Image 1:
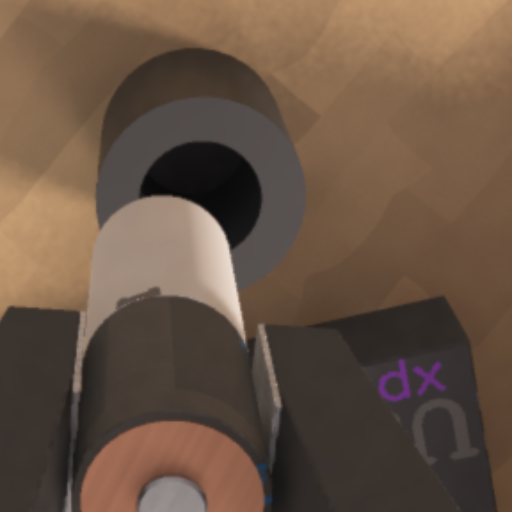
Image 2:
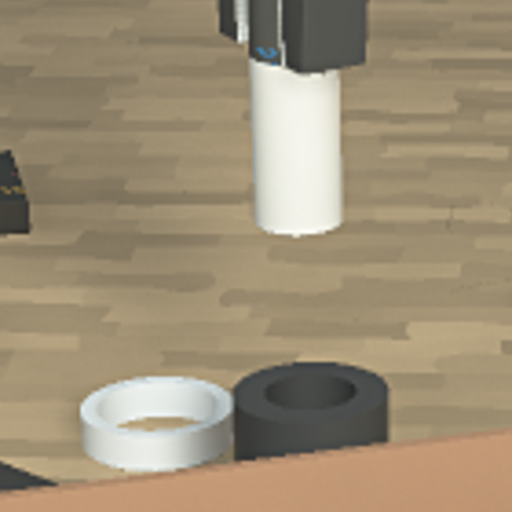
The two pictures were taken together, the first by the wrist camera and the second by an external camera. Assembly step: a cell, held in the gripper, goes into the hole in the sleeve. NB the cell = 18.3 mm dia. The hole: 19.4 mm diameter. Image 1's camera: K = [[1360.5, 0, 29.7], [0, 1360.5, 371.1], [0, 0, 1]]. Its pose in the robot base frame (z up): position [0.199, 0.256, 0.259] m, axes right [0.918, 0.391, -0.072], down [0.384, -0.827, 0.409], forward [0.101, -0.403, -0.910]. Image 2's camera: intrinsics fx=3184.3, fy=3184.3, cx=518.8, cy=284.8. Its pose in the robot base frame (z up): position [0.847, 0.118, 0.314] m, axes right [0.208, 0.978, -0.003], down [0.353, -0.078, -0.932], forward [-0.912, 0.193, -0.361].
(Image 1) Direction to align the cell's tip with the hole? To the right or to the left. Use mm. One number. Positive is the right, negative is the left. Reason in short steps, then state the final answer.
Tip at [160, 261], hole at [200, 201]
Gap along the axis ≈ 35.5 mm
Pushed straight in, it lands at [157, 185]
Its miss has a component of 41.2 px to the left
Scale that way ≈ 6.39 px/mm
Offset = 41.2 / 6.39 = 6.4 mm
Answer: 6.4
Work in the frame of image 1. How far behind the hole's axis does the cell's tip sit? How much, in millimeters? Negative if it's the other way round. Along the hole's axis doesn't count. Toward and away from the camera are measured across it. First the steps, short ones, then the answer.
Image 1: tip at [160, 261], hole at [200, 201]
Image 2: tip at [298, 221], hole at [310, 391]
Let g be the gap along the axis, d the offset away from image 1's camera, and s the offset to the right in image 1
s ≈ -6.4 mm
In image 1 it looks 7.1 mm out along the axis: 0.3 g + 0.95 d + 0.05 s = 7.1
In image 2 it looks 35.5 mm out along the axis: 0.92 g - 0.24 d - 0.31 s = 35.5
Solving: g = 35.5 mm, d = -3.4 mm
Answer: -3.4
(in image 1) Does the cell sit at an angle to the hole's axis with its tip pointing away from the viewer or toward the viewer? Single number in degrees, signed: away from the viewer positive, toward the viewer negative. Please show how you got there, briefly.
If it were straight, the cell would be seen about 20° from end-on
It's seen about 20° from end-on
Its back end leans 20 - 20 = 0°
Answer: 0
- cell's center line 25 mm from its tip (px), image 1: [163, 332]
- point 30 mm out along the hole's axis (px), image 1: [209, 265]
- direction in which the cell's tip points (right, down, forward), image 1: [0.07, -0.41, 0.91]
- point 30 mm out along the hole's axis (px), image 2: [306, 258]
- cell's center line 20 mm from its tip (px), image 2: [295, 130]
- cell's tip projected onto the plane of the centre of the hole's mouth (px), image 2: [303, 378]
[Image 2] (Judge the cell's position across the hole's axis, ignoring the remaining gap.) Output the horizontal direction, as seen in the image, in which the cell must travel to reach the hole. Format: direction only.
right
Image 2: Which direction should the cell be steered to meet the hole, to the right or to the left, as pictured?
It should be steered to the right.
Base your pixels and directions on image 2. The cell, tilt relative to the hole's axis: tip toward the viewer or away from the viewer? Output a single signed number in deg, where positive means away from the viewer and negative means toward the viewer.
0
